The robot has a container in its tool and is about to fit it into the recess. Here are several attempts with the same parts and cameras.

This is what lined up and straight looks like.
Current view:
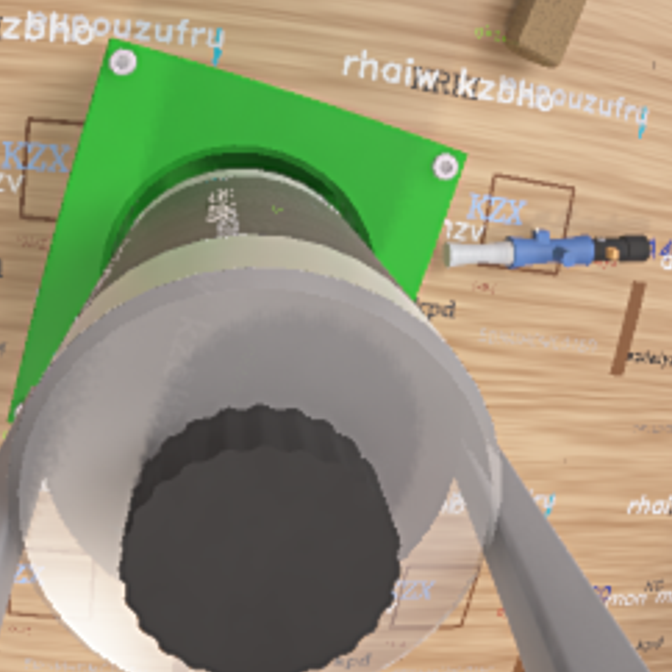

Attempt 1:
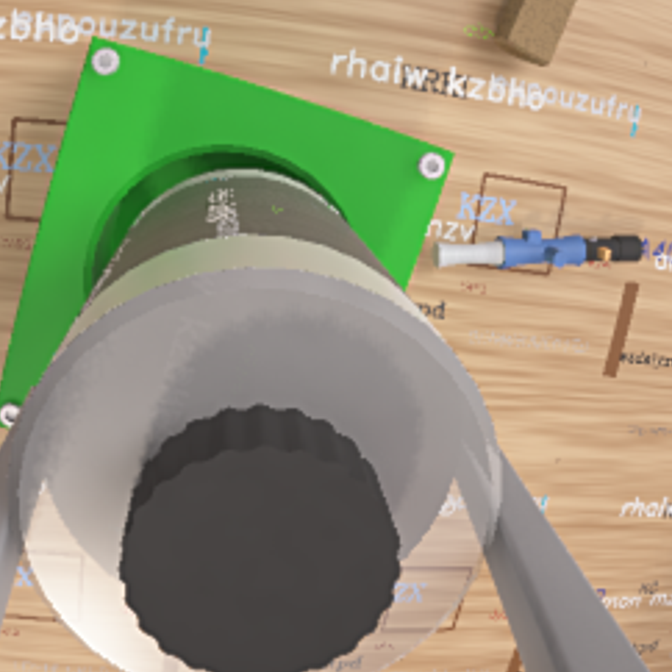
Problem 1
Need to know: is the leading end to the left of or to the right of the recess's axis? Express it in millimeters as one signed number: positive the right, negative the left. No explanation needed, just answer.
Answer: +4.2

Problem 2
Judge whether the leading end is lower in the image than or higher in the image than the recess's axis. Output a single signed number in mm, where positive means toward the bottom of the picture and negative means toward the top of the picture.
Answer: +0.3

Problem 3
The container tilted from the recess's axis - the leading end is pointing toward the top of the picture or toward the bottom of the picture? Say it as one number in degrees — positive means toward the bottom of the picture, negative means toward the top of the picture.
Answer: 0.0

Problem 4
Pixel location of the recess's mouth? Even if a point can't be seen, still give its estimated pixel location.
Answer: [222, 285]

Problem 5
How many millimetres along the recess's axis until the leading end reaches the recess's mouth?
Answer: Can't tell exactly from nearly end-on: probably 0 to 22 mm. A side view would settle it.

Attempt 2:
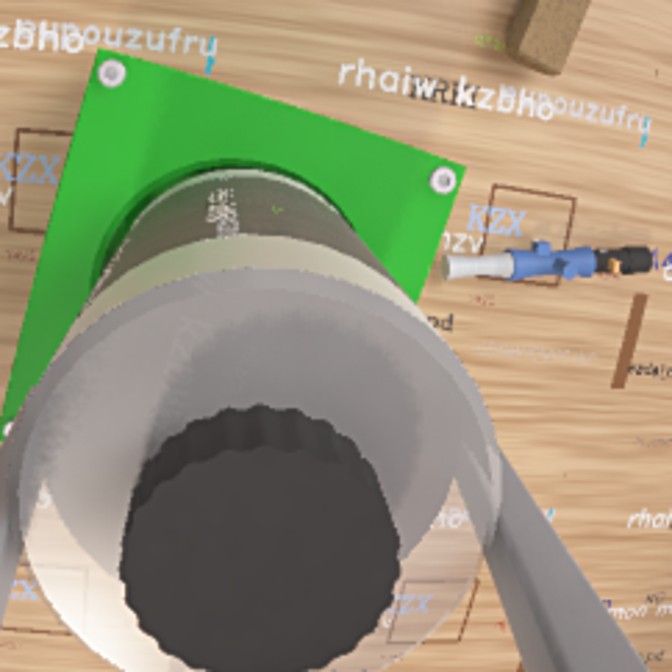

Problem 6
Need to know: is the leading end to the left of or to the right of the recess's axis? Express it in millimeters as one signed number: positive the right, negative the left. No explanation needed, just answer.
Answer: +2.1

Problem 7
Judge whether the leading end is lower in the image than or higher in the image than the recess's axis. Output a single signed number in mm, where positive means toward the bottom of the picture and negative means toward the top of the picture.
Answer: -2.9

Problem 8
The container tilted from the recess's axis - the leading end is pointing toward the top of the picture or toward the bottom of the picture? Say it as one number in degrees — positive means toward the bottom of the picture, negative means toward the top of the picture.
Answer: 0.0

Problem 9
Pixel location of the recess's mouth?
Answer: [231, 301]

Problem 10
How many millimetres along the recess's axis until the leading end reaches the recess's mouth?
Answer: Can't tell exactly from nearly end-on: probably 0 to 17 mm. A side view would settle it.

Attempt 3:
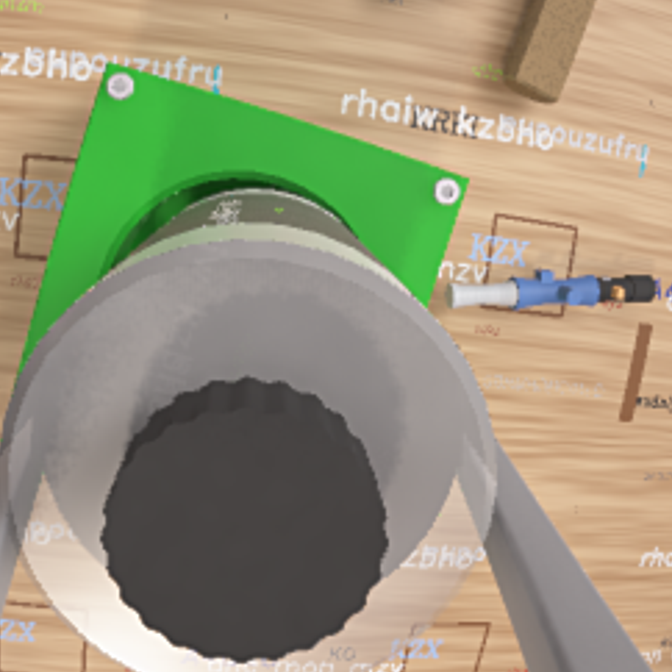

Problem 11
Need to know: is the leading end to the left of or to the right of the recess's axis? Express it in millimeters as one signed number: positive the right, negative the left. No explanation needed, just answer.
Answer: +4.4

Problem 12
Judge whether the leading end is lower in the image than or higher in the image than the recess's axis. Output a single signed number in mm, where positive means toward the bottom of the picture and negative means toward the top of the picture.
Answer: -0.2

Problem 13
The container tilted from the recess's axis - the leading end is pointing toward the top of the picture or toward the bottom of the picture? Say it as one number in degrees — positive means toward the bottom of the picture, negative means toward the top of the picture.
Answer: -2.2

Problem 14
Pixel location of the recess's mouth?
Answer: [236, 314]

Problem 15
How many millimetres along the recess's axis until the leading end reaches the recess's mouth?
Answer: Can't tell exactly from nearly end-on: probably 0 to 15 mm. A side view would settle it.

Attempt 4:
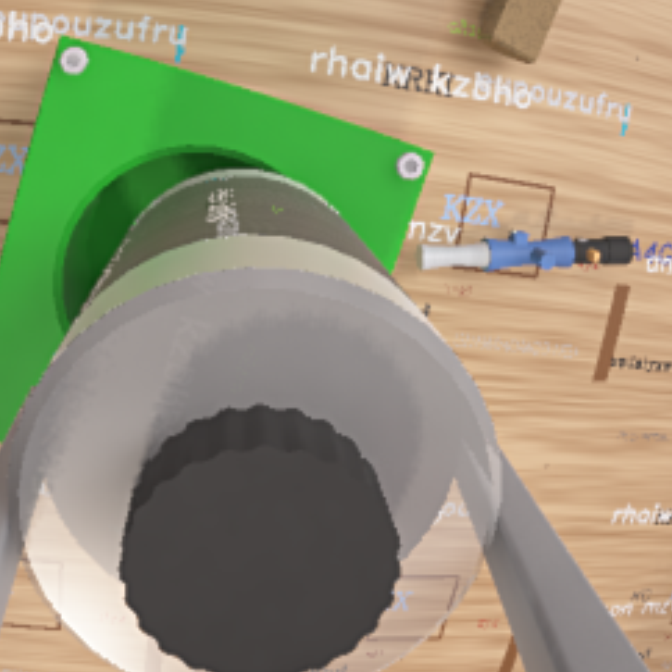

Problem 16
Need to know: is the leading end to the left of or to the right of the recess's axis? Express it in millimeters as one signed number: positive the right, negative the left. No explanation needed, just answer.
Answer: +11.4

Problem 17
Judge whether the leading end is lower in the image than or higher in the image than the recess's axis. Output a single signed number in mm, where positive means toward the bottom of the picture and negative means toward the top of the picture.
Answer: +0.6

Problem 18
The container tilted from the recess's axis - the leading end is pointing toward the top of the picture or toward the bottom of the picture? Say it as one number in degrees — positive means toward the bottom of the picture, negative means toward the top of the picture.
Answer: 0.0

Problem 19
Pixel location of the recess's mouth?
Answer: [195, 289]

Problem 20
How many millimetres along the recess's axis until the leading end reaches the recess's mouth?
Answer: Can't tell exactly from nearly end-on: probably 0 to 15 mm. A side view would settle it.

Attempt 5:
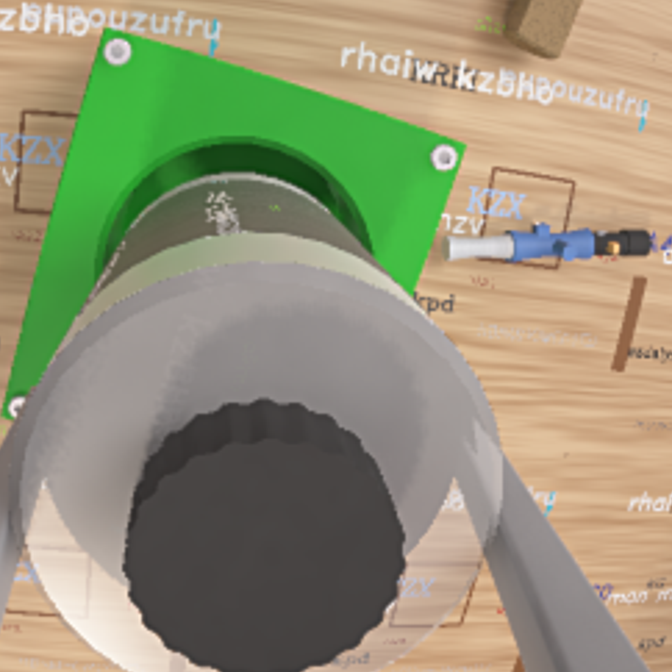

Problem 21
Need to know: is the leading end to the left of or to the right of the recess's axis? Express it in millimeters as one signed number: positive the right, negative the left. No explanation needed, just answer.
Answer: +0.1

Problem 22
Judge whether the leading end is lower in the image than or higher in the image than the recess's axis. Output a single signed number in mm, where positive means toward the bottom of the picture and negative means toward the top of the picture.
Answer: +3.7

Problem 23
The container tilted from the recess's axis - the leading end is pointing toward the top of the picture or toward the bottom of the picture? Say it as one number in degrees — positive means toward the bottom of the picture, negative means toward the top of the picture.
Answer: +0.8

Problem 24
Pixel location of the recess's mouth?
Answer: [234, 276]

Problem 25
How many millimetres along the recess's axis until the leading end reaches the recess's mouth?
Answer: Can't tell exactly from nearly end-on: probably 0 to 21 mm. A side view would settle it.

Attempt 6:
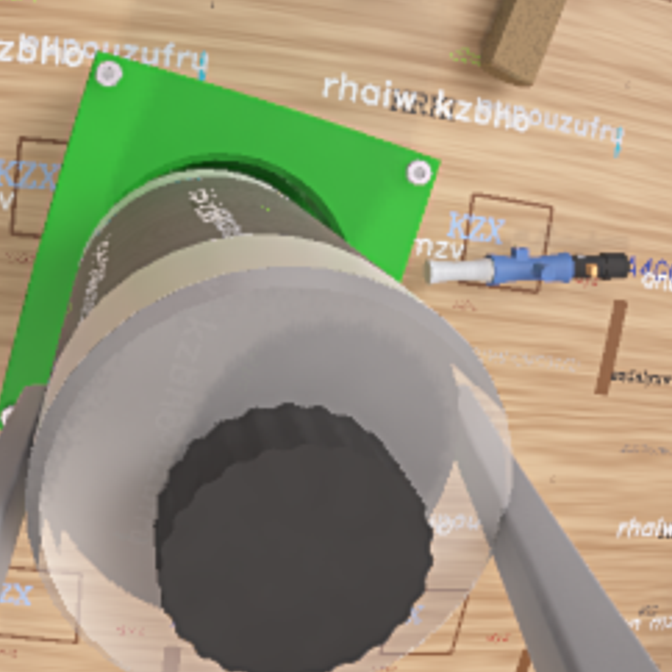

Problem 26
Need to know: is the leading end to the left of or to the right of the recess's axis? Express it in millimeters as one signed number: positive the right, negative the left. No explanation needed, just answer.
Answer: -3.9

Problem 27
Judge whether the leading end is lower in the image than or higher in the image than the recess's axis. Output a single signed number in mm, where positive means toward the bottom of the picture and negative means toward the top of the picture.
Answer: -1.0

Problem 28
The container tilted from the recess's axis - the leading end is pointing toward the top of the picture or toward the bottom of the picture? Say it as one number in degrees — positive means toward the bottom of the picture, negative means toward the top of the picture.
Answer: -4.6

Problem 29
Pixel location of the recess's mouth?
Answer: [219, 289]

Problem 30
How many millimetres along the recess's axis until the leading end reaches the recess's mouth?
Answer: Can't tell exactly from nearly end-on: probably 6 to 30 mm. A side view would settle it.

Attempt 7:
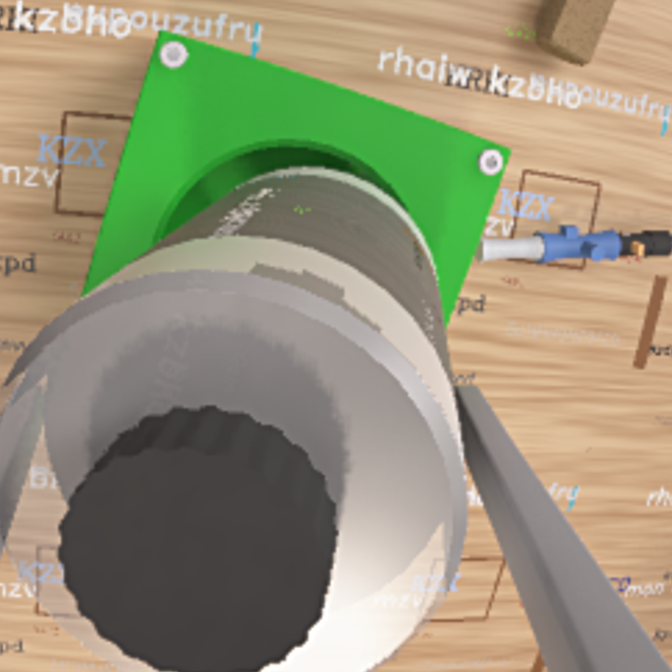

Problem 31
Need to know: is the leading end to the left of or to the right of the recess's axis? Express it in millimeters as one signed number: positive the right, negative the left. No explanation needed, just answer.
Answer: +4.1

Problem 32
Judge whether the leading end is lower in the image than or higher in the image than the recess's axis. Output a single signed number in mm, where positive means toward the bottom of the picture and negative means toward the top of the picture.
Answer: +0.9

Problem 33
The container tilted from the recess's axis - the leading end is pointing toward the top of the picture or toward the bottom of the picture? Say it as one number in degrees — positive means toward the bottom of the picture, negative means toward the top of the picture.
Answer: -0.5

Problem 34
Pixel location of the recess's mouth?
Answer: [287, 278]

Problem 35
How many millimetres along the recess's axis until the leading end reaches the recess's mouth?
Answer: Can't tell exactly from nearly end-on: probably 2 to 25 mm. A side view would settle it.
